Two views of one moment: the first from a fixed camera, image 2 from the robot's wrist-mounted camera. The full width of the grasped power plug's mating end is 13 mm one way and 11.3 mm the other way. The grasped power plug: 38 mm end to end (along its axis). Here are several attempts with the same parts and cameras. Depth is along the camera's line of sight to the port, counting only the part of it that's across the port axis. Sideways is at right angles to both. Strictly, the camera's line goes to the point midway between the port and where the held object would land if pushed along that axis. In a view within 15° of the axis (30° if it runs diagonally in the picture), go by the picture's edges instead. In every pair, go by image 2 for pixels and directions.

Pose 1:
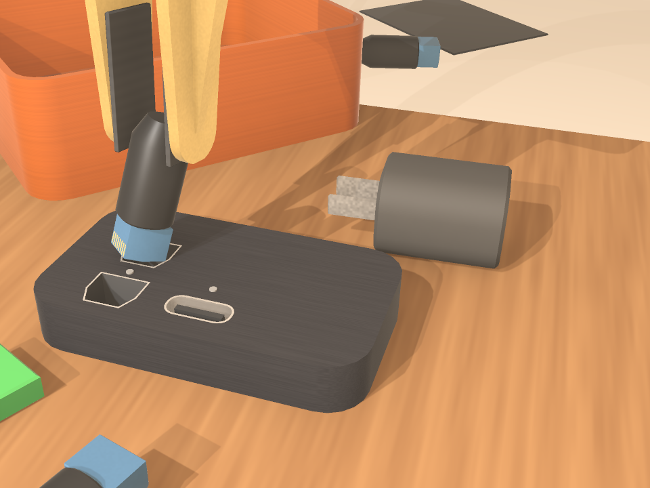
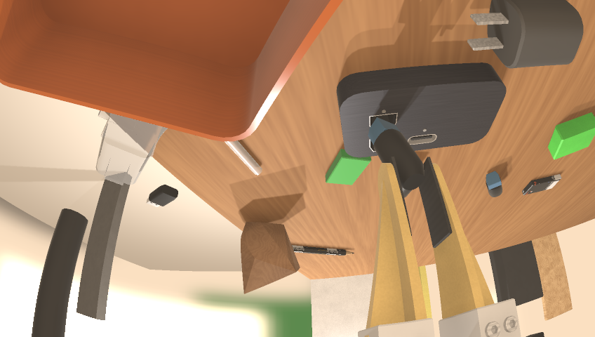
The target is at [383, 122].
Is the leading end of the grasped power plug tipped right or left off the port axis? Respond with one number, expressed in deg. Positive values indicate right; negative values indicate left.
-14
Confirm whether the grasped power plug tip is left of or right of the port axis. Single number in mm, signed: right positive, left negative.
-2.3
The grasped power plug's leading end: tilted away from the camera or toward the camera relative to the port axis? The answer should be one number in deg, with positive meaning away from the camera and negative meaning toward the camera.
11
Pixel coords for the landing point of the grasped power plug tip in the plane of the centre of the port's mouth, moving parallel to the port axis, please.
[379, 126]
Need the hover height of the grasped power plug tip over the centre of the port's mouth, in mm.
1.9 mm

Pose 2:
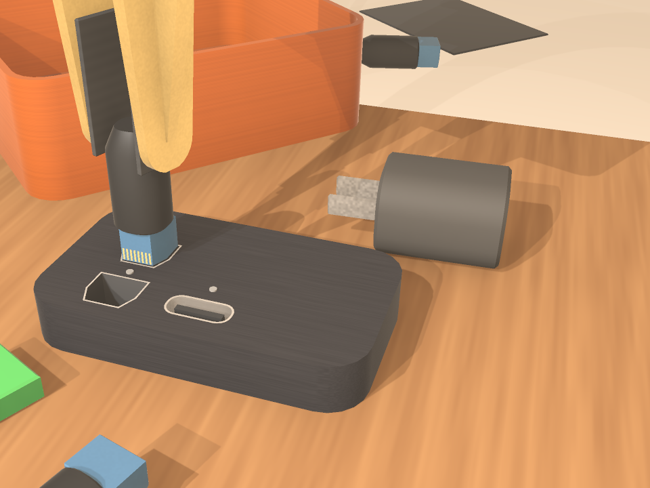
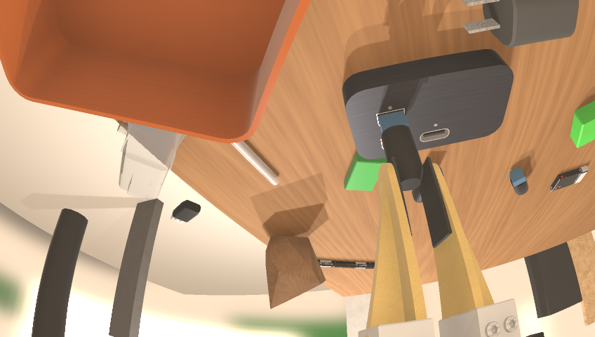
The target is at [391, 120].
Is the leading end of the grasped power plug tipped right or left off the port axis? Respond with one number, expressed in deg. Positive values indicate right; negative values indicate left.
0
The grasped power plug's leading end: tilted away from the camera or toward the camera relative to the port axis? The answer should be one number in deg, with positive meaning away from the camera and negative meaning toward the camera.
0
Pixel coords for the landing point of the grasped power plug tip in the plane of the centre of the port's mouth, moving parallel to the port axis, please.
[391, 120]
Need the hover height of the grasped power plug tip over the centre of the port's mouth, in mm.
0.2 mm

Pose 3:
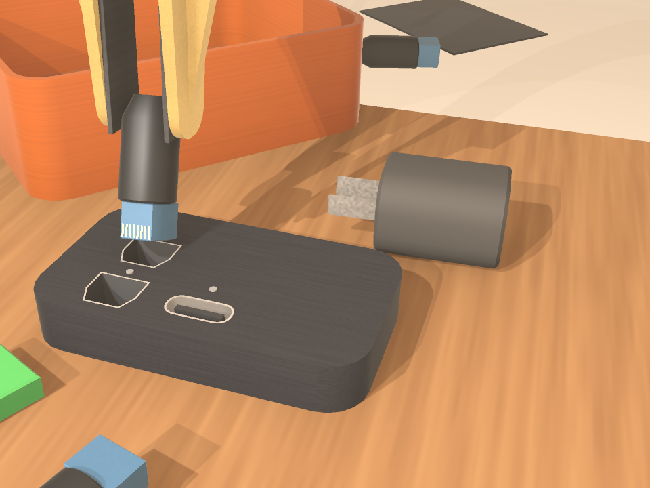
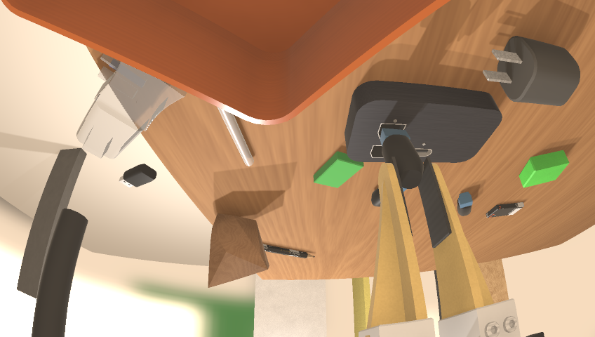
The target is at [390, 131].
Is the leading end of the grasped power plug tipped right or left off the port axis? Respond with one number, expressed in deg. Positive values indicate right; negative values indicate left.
-6
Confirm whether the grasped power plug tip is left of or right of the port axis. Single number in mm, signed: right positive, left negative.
-0.3
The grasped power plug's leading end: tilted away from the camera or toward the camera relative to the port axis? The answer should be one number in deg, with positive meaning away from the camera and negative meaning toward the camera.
26
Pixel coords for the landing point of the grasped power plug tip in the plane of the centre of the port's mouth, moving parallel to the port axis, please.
[390, 131]
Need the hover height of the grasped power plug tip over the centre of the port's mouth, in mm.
4.7 mm

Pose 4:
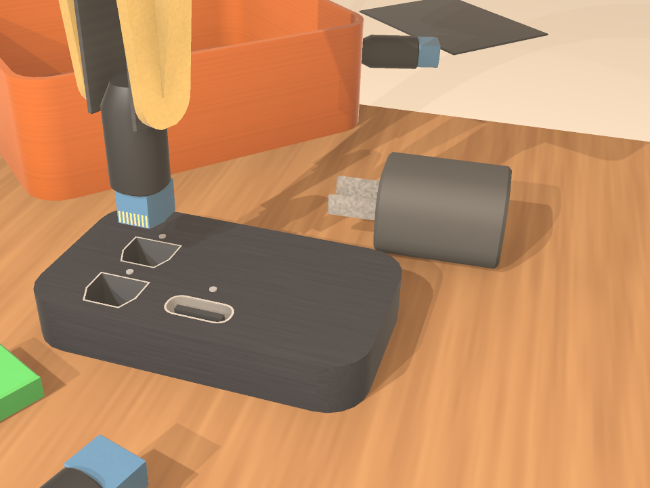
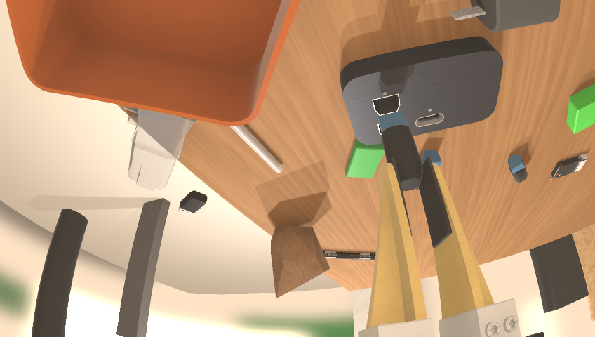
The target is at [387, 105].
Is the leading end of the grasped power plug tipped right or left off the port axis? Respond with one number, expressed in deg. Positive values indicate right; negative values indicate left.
0
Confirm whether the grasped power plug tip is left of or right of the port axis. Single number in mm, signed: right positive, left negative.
-0.1
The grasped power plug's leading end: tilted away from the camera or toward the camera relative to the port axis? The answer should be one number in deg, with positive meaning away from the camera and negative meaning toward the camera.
0
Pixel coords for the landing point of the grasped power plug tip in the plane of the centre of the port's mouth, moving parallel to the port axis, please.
[386, 105]
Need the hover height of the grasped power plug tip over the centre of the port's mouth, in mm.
11.5 mm

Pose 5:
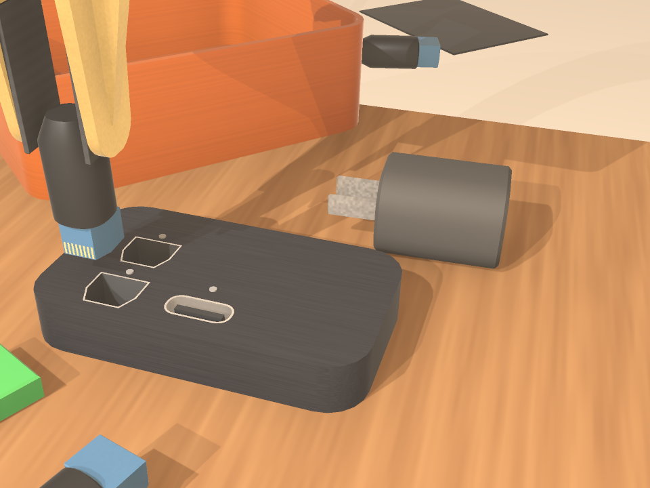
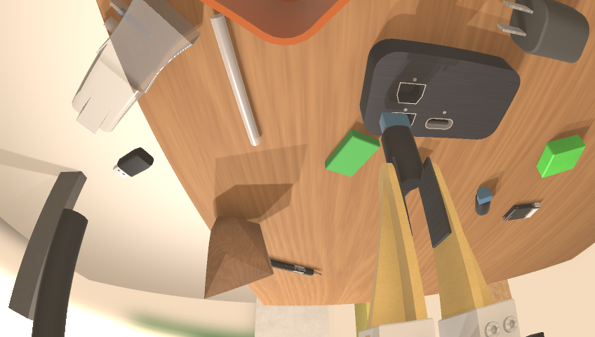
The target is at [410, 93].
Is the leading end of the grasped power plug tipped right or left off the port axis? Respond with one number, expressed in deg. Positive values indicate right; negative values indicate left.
2
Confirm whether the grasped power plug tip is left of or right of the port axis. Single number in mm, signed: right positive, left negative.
-14.3
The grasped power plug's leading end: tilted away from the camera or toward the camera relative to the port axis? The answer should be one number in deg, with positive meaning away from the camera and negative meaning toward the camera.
-3
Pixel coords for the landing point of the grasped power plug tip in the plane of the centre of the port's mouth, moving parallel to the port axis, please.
[388, 111]
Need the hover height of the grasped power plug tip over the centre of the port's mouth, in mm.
7.6 mm

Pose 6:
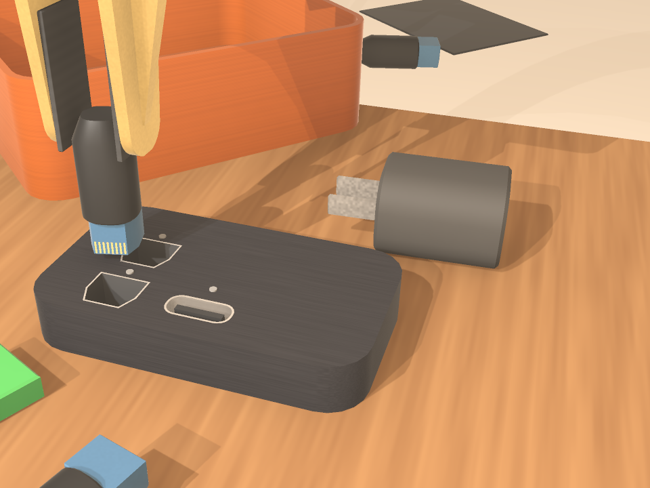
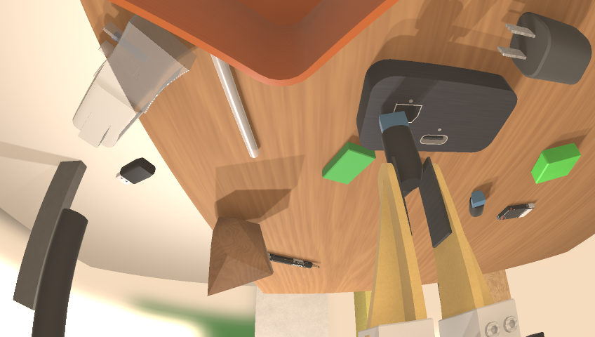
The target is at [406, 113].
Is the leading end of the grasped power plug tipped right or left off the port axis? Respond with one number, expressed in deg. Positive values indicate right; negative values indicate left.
0
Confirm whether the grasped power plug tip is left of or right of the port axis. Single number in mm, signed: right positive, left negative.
-8.2
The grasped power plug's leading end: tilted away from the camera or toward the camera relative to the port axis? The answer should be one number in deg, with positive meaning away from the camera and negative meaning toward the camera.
0
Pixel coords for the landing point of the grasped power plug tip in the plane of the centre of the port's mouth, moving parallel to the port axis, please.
[390, 116]
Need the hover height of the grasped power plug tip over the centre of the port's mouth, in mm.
2.7 mm
